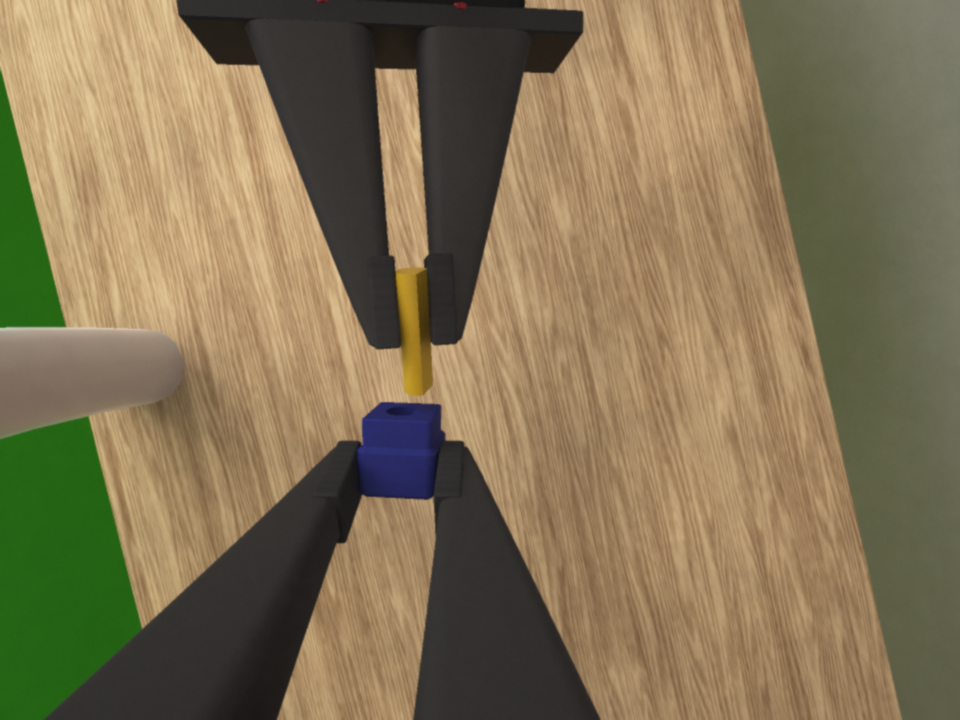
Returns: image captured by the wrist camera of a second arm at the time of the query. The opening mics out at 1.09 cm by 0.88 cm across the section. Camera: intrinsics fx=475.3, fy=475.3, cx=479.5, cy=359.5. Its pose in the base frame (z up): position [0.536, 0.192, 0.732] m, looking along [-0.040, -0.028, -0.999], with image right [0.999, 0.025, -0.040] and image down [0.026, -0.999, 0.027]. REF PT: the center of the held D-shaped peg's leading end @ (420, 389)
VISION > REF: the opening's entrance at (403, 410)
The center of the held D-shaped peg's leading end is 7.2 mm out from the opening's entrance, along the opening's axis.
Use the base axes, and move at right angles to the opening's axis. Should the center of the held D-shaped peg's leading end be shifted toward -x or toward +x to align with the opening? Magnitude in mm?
5.2 mm -x
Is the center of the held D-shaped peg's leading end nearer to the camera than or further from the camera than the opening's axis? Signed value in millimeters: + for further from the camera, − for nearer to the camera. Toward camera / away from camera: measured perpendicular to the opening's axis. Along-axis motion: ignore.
-1.6
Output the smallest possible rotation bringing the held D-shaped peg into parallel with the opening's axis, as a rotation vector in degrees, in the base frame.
[-13, 0, -1]
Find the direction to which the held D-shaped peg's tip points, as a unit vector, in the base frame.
[0.02, -0.94, -0.35]
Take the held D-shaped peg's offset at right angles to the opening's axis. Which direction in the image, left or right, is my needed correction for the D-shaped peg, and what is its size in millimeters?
Left, 5.0 mm
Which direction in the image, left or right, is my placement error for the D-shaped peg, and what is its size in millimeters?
Right, 5.0 mm
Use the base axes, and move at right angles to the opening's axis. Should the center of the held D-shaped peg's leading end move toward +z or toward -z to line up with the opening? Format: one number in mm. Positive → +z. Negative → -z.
-0.6
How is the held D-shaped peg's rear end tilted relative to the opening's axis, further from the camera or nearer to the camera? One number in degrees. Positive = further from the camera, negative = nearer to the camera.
-12.4
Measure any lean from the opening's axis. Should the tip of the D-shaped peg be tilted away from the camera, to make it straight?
No
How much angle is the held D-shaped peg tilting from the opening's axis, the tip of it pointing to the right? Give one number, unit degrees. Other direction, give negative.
3.3
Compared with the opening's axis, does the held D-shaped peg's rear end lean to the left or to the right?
Left
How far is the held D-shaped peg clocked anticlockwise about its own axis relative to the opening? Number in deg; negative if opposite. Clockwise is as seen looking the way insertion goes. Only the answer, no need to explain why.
-12.8
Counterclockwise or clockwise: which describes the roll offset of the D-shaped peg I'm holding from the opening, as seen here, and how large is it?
Clockwise, 12.8°.
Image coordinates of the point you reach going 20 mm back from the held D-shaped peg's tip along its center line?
(416, 326)
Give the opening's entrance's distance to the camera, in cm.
15.0 cm
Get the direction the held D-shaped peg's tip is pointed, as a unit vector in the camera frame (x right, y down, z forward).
[0.01, 0.93, 0.37]
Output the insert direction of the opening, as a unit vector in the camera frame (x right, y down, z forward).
[-0.02, 0.99, 0.16]
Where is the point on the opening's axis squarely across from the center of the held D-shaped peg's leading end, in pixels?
(403, 388)
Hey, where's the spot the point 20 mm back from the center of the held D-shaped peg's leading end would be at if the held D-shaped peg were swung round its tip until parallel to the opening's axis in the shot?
(419, 323)
